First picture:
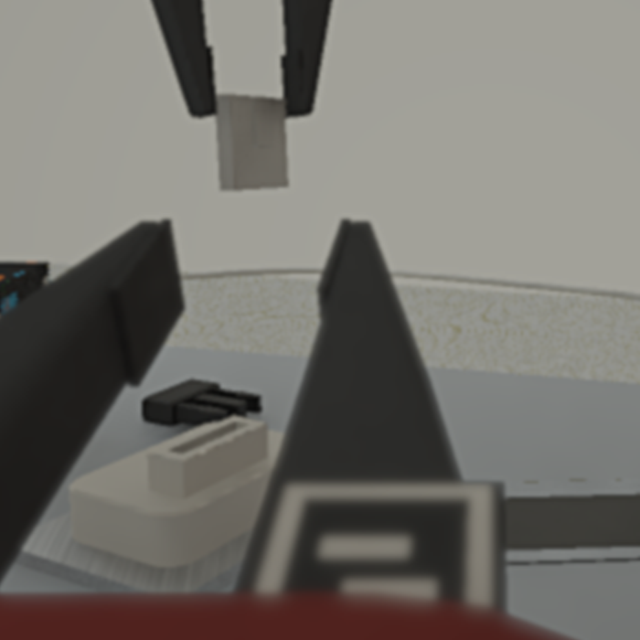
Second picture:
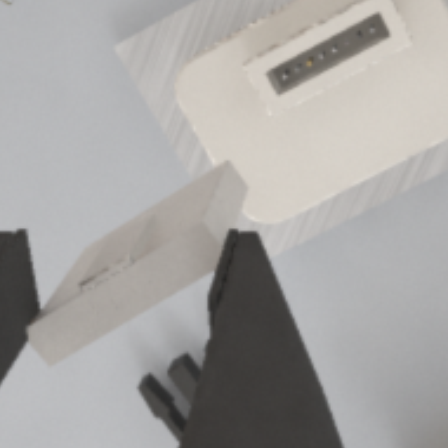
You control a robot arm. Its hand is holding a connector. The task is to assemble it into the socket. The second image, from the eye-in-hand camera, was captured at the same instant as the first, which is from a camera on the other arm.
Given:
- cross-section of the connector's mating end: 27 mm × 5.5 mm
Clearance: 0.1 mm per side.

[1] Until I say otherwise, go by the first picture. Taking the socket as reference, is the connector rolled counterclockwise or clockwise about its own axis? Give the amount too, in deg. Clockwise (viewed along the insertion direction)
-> 4 deg counterclockwise

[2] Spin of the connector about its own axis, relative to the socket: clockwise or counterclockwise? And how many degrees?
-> 4 deg counterclockwise

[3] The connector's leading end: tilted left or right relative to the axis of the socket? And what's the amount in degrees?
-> 1 deg right

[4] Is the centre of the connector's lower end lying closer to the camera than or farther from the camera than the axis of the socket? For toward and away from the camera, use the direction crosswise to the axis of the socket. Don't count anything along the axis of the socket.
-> farther

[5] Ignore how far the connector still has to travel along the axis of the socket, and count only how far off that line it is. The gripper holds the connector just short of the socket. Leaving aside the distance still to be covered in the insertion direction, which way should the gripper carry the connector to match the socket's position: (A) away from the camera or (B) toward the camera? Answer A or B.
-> B

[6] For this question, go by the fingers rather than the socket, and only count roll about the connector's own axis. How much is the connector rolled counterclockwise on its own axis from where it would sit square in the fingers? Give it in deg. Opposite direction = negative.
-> 32

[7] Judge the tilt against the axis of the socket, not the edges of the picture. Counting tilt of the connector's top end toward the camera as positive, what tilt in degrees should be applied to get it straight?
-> 4°
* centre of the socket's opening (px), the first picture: (210, 436)
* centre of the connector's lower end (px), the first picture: (255, 189)
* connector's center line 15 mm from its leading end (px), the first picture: (252, 137)
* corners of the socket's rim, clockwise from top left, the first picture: (166, 450), (235, 420), (250, 424), (182, 454)
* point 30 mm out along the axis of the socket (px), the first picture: (206, 333)
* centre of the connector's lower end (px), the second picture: (165, 219)
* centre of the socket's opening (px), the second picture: (327, 54)
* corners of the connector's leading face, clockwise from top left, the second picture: (83, 248), (229, 158), (250, 188), (106, 276)
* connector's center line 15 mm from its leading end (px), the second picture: (144, 258)
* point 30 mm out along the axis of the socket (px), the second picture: (321, 74)
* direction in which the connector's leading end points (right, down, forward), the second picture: [0.01, -0.42, 0.91]
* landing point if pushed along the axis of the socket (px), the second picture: (227, 130)
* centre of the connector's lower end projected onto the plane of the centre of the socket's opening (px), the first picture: (261, 407)

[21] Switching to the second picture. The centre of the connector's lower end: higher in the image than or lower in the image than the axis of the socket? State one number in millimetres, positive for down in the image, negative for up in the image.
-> 16.0

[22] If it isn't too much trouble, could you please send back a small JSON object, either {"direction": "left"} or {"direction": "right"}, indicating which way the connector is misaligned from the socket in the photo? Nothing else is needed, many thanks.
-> {"direction": "left"}
